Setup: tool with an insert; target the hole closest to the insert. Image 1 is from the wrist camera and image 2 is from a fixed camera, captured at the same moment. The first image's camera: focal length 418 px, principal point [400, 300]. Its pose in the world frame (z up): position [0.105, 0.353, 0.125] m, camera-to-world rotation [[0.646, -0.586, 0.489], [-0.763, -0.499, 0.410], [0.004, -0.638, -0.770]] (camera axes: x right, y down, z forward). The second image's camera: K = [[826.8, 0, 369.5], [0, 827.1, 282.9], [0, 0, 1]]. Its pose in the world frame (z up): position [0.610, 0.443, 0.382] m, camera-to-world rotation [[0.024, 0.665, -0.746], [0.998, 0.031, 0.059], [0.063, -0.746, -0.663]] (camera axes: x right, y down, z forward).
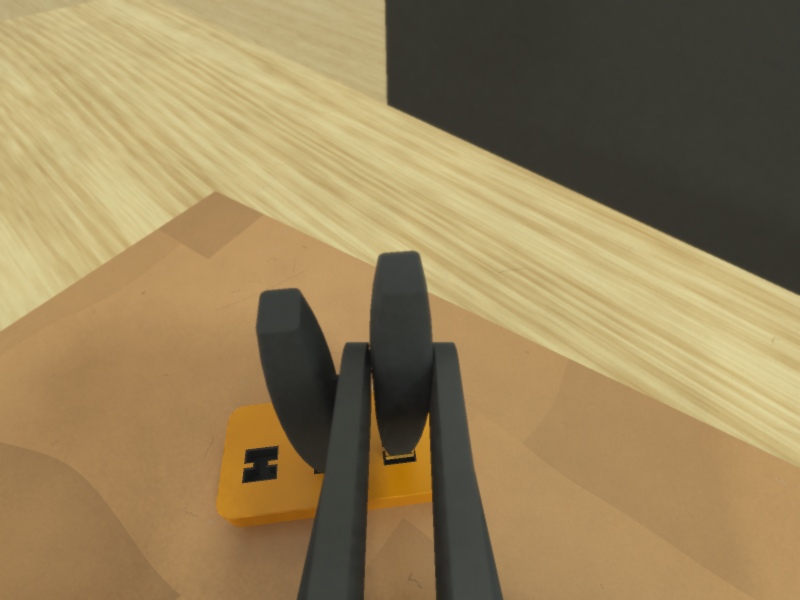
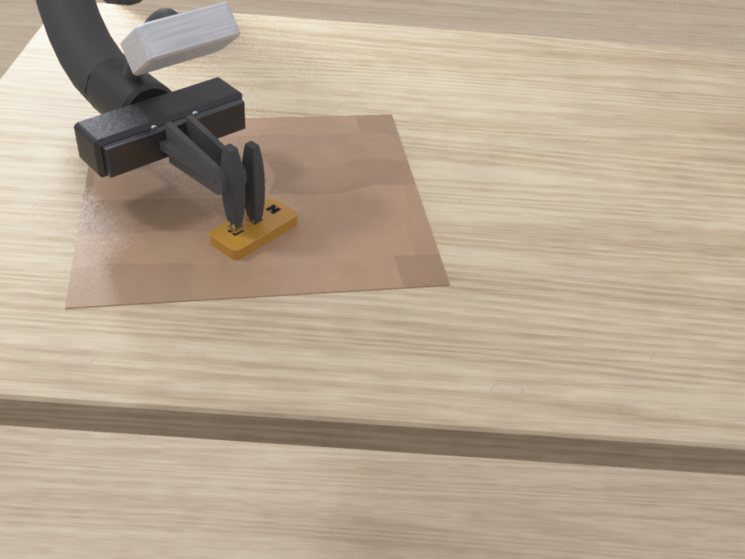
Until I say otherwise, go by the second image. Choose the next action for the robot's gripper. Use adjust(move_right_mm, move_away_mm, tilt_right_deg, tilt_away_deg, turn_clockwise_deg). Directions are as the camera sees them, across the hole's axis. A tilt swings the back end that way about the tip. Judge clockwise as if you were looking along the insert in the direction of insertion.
adjust(-0.1, 0.0, 0, 0, 0)
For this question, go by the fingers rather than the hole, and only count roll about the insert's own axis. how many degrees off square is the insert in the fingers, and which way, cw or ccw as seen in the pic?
7.1° ccw
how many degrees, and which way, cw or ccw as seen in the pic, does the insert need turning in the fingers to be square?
7.1° cw
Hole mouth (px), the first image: [398, 447]
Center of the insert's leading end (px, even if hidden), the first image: [398, 446]
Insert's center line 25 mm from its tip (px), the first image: [398, 406]
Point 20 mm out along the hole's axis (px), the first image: [398, 416]
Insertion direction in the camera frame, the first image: [0.00, 0.64, 0.77]
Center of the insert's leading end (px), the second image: [235, 230]
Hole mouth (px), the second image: [235, 230]
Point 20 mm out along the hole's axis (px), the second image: [234, 208]
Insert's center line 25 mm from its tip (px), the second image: [233, 202]
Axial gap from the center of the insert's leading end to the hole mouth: 0 mm
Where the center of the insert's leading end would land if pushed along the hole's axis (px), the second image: [235, 230]
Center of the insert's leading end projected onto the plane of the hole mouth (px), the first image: [398, 446]
